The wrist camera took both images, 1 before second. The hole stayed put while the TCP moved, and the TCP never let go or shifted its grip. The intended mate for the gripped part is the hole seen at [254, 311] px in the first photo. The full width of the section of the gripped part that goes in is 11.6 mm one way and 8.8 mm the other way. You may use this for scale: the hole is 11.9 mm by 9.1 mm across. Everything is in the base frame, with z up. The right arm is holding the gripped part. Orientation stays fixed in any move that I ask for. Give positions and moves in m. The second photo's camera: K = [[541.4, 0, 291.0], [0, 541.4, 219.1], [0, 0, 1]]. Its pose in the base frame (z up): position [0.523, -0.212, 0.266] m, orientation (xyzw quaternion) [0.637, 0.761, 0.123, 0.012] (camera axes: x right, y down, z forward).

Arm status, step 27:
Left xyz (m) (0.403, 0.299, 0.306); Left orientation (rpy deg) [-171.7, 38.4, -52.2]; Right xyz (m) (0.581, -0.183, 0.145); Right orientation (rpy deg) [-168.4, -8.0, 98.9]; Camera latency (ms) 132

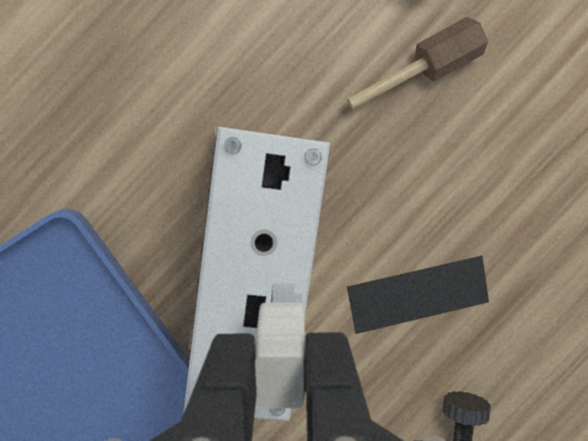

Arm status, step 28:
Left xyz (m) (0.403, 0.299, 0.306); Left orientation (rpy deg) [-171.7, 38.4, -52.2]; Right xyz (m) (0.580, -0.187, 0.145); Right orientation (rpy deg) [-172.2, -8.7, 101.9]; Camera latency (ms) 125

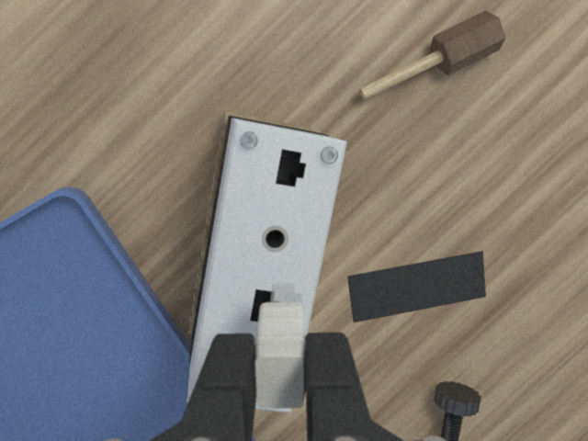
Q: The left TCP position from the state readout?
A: (0.403, 0.299, 0.306)
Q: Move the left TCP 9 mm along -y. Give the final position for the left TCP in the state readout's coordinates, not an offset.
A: (0.403, 0.290, 0.306)
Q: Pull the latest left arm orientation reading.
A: [-171.7, 38.4, -52.2]
